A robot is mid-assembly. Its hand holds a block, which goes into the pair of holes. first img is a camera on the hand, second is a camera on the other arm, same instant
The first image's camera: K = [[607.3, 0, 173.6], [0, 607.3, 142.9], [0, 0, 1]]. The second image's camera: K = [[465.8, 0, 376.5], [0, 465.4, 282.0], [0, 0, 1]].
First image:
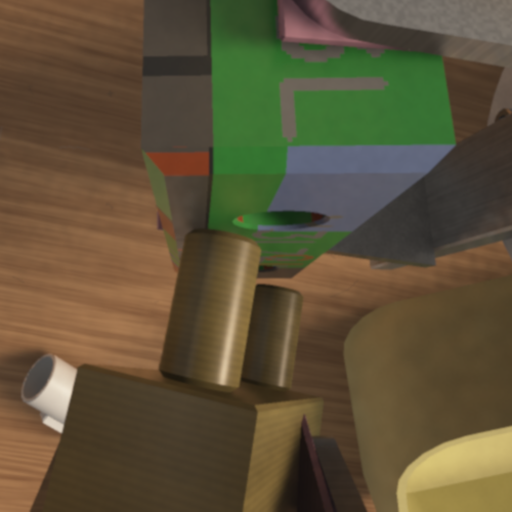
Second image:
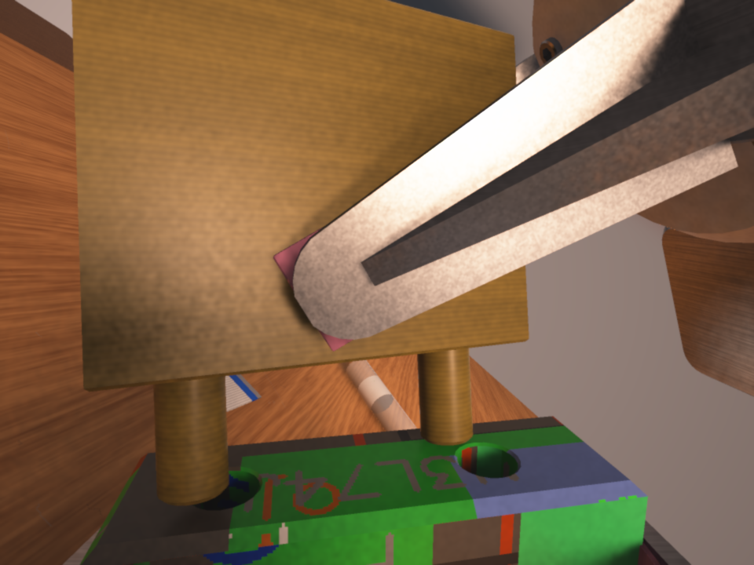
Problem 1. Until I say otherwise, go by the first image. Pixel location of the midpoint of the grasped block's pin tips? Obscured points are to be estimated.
(256, 268)

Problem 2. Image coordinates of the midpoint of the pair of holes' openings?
(261, 250)

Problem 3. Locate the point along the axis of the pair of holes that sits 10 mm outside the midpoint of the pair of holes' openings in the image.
(265, 334)

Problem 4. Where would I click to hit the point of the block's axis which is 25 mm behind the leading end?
(221, 480)

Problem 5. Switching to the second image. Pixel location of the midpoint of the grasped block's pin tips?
(336, 461)

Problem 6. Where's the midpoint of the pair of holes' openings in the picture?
(363, 472)

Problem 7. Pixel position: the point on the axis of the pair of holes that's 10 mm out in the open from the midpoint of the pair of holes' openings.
(362, 403)

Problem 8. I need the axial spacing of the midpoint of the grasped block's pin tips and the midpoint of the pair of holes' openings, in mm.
1.7 mm

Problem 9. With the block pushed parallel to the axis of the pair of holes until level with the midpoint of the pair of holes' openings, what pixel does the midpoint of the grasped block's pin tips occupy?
(336, 473)

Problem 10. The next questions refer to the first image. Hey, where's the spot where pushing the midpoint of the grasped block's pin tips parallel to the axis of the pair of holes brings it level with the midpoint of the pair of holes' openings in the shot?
(256, 254)

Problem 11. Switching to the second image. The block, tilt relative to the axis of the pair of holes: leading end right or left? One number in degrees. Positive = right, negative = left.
2

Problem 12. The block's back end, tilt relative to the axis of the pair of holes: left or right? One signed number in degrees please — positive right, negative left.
-2

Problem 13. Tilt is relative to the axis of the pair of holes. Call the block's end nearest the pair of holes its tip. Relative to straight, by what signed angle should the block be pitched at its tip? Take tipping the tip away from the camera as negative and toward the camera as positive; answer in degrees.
-12°

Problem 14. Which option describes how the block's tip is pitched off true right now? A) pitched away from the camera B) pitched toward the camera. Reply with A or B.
B

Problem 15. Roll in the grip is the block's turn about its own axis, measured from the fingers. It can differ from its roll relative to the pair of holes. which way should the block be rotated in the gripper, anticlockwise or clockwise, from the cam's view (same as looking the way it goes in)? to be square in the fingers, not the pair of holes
clockwise

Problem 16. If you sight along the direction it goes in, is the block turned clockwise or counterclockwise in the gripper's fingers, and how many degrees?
Counterclockwise, 16 degrees

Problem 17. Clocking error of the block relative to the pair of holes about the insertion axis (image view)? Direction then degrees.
CCW 16 deg

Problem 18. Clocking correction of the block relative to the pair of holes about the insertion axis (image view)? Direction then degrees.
CW 16 deg

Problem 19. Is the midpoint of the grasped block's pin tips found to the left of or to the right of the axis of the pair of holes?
Left

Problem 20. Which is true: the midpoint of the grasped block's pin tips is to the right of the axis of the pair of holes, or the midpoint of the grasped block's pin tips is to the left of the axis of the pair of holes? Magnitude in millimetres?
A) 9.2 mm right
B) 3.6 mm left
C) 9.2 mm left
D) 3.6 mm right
B

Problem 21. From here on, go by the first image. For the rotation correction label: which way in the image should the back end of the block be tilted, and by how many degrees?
Right, 12°

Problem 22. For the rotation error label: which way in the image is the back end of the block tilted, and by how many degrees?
Left, 12°
